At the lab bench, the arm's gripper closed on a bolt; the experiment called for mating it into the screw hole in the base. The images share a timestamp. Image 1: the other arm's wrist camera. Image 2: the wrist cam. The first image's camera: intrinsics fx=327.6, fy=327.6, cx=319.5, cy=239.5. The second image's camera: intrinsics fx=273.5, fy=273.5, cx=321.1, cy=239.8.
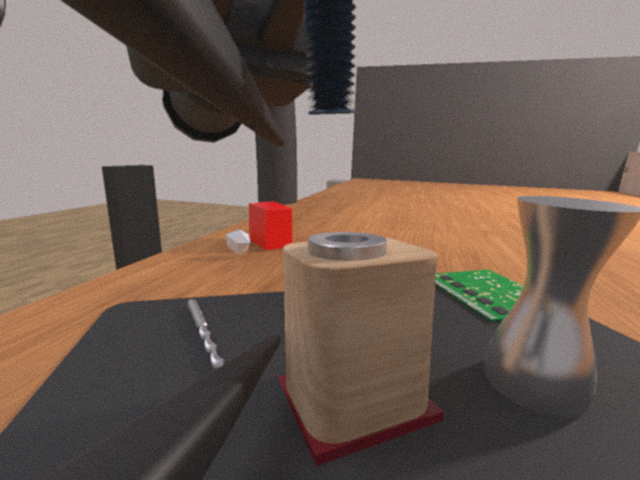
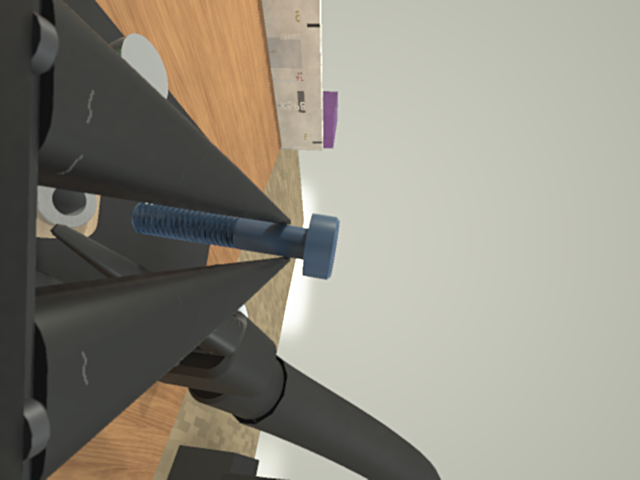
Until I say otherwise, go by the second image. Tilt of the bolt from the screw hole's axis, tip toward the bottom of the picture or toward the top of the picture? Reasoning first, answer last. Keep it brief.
Tip at (141, 217)
50 mm back along its center line: (242, 233)
If it were straight, that would be at (237, 222)
The difference has a component of 11.6 px toward the bottom of the picture
At about 2.14 px/mm, that's 11.6 / 2.14 = 5.4 mm
Its rear end leans asin(5.4 / 50) = 6° that way, so its tip points toward the top of the picture
Answer: up
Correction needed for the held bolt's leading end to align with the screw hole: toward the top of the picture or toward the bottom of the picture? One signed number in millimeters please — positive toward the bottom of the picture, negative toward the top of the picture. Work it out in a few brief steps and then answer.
Tip at (141, 217), screw hole at (70, 200)
Gap along the axis ≈ 42.0 mm
Pushed straight in, it lands at (70, 213)
Its miss has a component of 13.2 px toward the bottom of the picture
Scale that way ≈ 1.97 px/mm
Offset = 13.2 / 1.97 = 6.7 mm
Answer: -6.7
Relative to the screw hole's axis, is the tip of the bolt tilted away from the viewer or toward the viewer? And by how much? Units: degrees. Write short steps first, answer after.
If it were straight, the bolt would be seen about 47° from end-on
It's seen about 55° from end-on
Its rear end leans 55 - 47 = 8° away from the viewer, so its tip points toward the viewer
Answer: 8° toward
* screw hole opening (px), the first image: (347, 238)
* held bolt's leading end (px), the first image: (331, 114)
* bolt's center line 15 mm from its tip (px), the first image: (330, 62)
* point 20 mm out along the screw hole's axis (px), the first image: (347, 182)
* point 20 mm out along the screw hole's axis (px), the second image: (103, 201)
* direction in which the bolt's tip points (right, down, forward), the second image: [-0.99, -0.16, 0.02]
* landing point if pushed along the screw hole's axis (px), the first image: (330, 239)
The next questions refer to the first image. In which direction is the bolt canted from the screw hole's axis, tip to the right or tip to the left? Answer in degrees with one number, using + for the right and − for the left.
1
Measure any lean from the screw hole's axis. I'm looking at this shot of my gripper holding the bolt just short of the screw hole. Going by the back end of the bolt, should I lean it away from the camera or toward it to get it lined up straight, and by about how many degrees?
Away from the camera, 10°
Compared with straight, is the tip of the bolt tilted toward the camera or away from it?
The tip is tilted 10° away from the camera.
